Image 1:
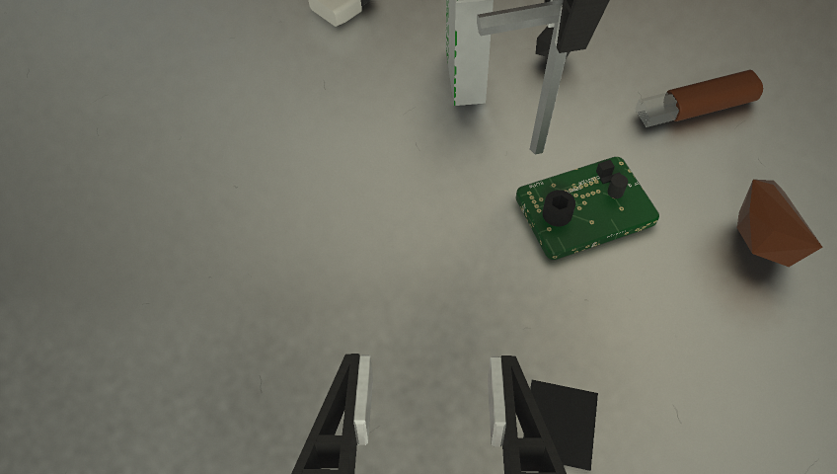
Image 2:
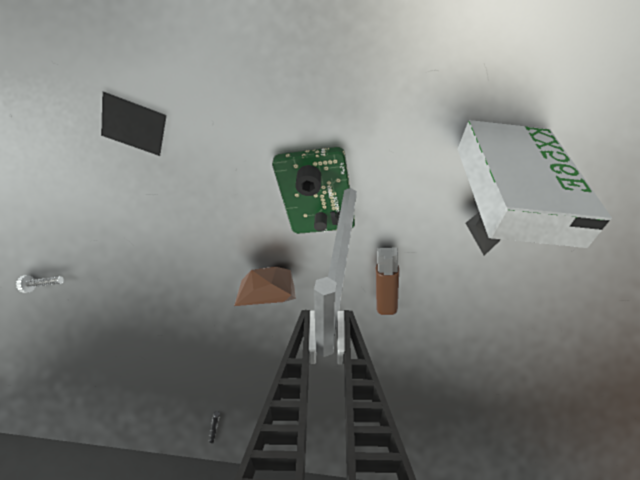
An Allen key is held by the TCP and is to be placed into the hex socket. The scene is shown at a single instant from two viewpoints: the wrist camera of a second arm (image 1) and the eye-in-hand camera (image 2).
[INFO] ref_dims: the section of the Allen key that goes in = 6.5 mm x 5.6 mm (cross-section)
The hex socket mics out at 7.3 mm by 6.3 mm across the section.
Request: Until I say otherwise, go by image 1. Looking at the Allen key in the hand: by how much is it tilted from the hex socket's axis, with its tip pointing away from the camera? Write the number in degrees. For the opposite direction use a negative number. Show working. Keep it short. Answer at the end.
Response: Tip at [537, 148]
50 mm back along its center line: [554, 70]
If it were straight, that would be at [553, 57]
The difference has a component of 11.7 px closer to the camera
At about 2.09 px/mm, that's 11.7 / 2.09 = 5.6 mm
Its back end leans asin(5.6 / 50) = 6° that way, so its tip points farther from the camera
=> 6

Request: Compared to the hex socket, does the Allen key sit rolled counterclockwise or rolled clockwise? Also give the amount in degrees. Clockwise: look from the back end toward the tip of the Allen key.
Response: 9° clockwise

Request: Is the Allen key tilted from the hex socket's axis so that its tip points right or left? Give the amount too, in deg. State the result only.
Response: 1° left

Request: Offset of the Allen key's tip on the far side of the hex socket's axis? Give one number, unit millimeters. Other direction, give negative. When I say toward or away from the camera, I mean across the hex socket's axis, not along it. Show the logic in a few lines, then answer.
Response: Image 1: tip at [537, 148], hex socket at [560, 202]
Image 2: tip at [350, 193], hex socket at [308, 186]
Let g be the gap along the axis, d the offset away from image 1's camera, and s the offset to the right in image 1
s ≈ -13.8 mm
In image 1 it looks 19.1 mm out along the axis: 0.58 g + 0.81 d + 0.03 s = 19.1
In image 2 it looks 19.5 mm across the axis (right is positive): 0.94 d - 0.33 s = 19.5
Solving: g = 11.4 mm, d = 15.9 mm
=> 15.9
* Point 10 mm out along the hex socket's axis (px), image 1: [563, 188]
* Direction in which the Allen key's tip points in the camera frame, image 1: [0.04, 0.42, 0.91]
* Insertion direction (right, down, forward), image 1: [0.03, 0.52, 0.85]
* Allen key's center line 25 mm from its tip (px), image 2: [344, 229]
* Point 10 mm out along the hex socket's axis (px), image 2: [306, 199]
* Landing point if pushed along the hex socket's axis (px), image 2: [350, 177]
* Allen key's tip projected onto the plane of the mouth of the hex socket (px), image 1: [533, 165]
